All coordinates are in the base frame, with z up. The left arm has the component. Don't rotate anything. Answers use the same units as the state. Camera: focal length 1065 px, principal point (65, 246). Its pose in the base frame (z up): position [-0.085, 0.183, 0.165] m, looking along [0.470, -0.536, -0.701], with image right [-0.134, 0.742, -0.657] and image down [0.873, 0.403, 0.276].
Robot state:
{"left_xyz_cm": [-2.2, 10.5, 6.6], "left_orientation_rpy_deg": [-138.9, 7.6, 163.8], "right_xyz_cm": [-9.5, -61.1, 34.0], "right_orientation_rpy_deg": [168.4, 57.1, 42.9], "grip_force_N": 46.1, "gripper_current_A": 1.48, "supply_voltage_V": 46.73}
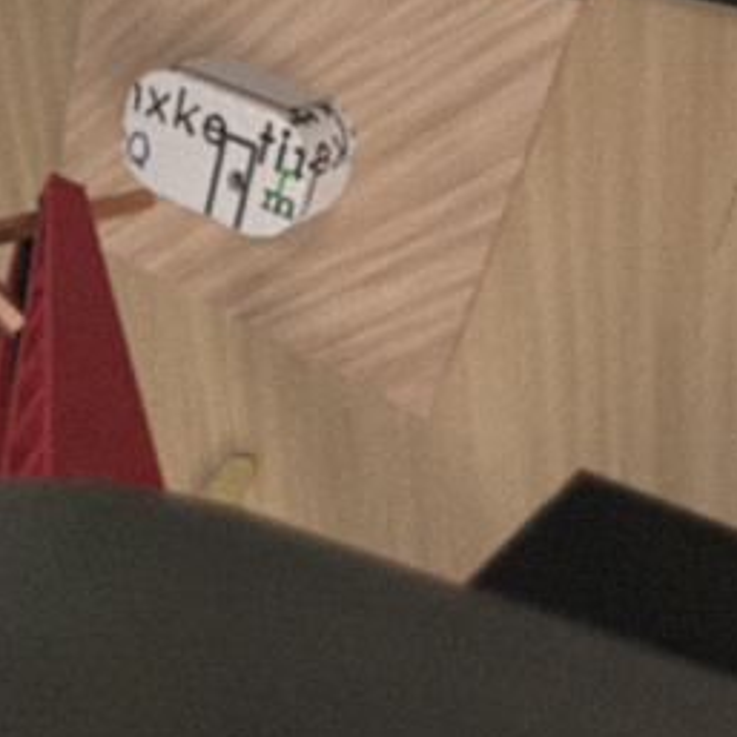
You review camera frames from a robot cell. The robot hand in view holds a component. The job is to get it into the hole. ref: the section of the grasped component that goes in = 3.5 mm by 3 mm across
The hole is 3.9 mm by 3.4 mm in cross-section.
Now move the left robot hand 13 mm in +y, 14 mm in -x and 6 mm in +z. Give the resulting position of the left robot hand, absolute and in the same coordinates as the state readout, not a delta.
[-3.6, 11.8, 7.2]
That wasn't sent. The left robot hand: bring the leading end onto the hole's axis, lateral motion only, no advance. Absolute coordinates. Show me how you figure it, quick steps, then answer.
Now at [-2.2, 10.5, 6.6]
Move by [0.4, 0.0, 0.0]
x: -2.2 + 0.4 = -1.8
y: 10.5 + 0.0 = 10.5
z: 6.6 + 0.0 = 6.6
=> [-1.8, 10.5, 6.6]
